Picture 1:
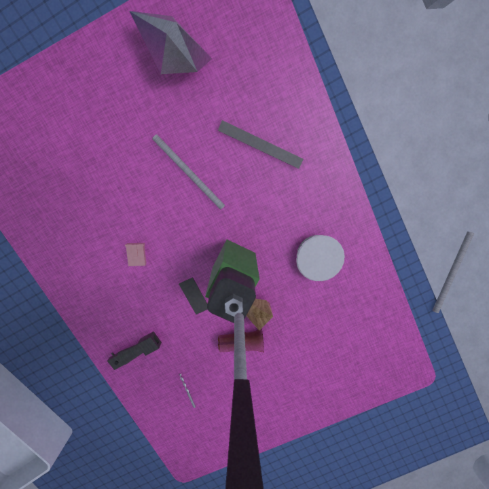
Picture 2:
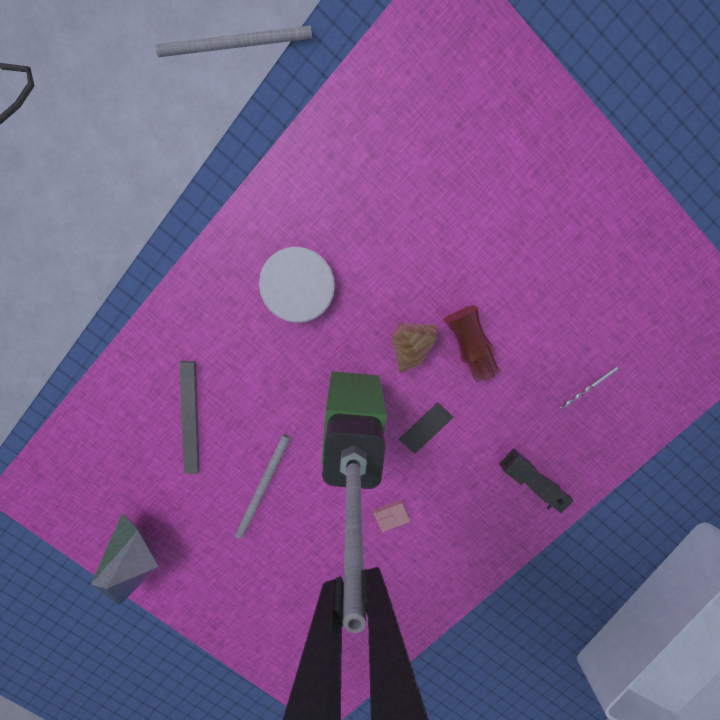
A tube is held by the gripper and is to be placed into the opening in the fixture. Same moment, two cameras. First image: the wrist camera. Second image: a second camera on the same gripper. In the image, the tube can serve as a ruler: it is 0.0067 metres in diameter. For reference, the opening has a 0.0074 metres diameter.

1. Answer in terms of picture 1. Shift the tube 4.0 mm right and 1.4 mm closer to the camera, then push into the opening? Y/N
No. That move goes the wrong way. Shift the tube 4.0 mm left and 1.4 mm closer to the camera. Then push it straight in.
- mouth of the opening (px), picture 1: (233, 307)
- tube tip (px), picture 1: (239, 317)
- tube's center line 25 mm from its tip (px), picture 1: (239, 335)
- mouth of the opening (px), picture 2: (353, 465)
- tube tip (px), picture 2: (353, 469)
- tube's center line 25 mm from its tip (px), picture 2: (353, 496)
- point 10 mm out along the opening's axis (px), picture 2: (353, 475)
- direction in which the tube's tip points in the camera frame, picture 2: [-0.02, -0.24, 0.97]
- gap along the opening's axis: 12.0 mm
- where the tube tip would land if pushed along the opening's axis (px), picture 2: (353, 458)
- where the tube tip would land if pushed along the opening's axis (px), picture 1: (239, 309)
